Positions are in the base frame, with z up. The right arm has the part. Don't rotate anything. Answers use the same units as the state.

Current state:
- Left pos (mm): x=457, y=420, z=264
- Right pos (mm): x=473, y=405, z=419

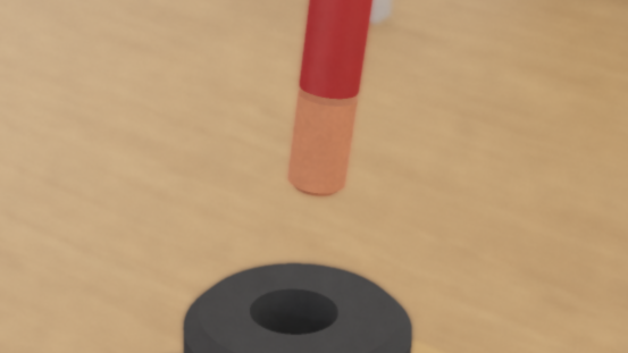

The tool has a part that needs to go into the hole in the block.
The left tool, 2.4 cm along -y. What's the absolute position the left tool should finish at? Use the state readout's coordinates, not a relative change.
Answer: x=457, y=396, z=264
